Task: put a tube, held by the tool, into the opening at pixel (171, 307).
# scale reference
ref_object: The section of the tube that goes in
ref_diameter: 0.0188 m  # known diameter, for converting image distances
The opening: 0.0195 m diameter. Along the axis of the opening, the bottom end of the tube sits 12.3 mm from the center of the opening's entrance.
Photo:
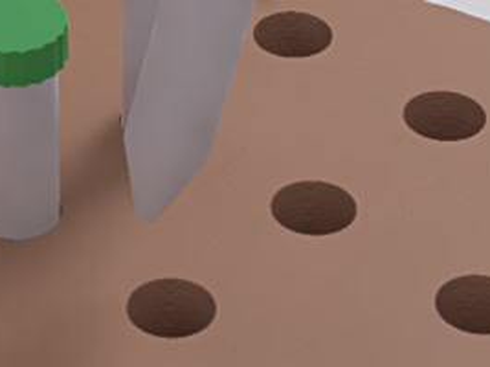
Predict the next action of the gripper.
Tilt the tube's top 13° left and 13° towards the camera, pivoting on its leading end. Move the tube 6 mm right and 15 mm towards the camera. Then push it straight in.
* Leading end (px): (146, 216)
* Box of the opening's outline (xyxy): [126, 278, 216, 338]
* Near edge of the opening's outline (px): (170, 338)
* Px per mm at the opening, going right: 4.7
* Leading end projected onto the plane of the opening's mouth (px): (145, 260)
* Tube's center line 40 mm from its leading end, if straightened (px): (149, 62)
